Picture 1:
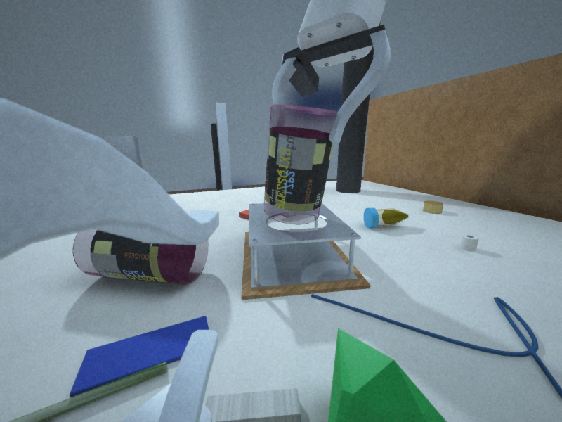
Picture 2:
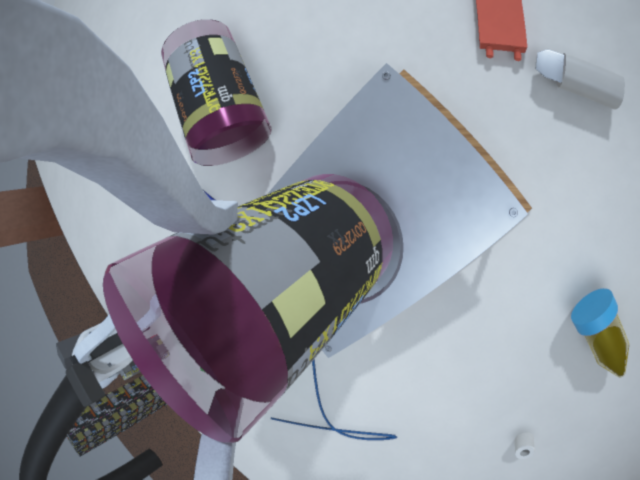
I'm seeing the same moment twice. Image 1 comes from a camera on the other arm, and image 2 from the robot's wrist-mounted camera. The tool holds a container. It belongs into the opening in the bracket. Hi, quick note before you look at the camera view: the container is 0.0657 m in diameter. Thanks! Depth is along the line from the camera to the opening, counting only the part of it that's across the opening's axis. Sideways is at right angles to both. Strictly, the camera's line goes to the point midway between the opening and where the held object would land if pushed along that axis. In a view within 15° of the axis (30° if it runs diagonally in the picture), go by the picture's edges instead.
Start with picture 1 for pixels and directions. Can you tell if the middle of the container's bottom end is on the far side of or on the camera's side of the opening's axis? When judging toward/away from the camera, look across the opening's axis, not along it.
Far side

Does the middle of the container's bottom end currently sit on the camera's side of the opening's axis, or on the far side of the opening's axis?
Far side

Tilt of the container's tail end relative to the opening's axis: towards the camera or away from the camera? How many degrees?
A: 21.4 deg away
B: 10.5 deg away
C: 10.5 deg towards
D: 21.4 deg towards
C

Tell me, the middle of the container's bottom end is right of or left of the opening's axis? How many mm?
Left, 6.2 mm

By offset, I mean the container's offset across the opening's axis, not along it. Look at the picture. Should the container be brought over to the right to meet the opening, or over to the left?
right
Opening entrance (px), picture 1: [296, 220]
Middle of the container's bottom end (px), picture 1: [291, 211]
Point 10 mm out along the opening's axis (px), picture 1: [296, 212]
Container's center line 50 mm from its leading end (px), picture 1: [296, 170]
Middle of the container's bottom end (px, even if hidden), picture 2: [335, 233]
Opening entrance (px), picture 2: [340, 245]
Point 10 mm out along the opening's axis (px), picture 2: [333, 248]
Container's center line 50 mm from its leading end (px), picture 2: [278, 276]
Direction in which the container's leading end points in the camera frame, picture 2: [0.52, -0.35, 0.78]
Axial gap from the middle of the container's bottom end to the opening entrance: 9.7 mm
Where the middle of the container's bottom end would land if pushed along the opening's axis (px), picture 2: [342, 230]
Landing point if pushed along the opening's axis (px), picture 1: [291, 219]

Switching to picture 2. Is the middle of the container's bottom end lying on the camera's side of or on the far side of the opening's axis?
Camera's side

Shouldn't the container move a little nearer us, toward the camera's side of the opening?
No
